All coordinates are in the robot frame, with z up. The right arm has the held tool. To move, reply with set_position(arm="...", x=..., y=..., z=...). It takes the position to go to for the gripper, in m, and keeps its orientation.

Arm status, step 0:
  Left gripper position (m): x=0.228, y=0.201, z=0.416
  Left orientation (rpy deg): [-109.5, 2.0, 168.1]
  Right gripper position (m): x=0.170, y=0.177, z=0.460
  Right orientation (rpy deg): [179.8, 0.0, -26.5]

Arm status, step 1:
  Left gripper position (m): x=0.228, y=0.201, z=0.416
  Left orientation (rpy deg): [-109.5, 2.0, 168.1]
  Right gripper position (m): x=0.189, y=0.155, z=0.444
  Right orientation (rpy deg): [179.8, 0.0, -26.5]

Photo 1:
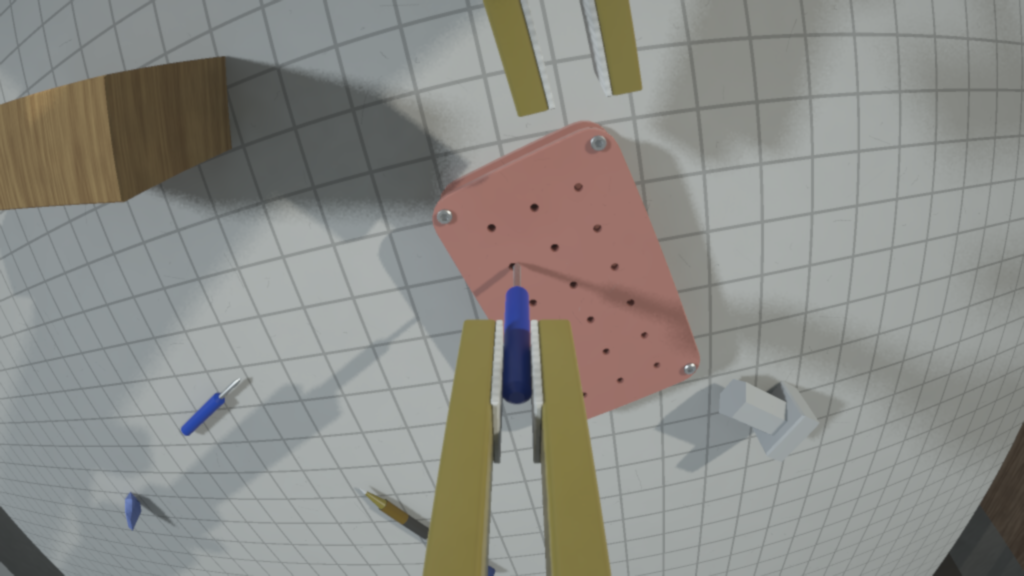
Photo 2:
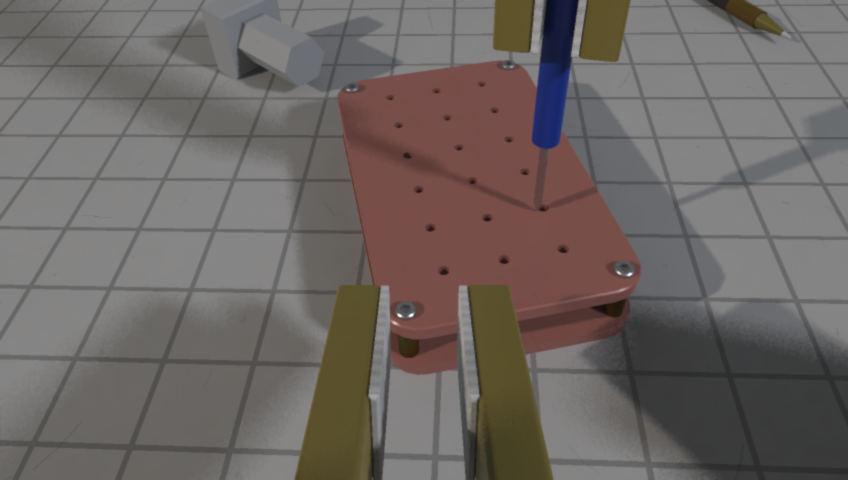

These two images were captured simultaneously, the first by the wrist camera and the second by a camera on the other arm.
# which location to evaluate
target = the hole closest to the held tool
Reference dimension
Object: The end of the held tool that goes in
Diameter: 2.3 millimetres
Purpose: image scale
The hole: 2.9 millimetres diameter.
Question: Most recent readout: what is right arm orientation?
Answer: [179.8, 0.0, -26.5]
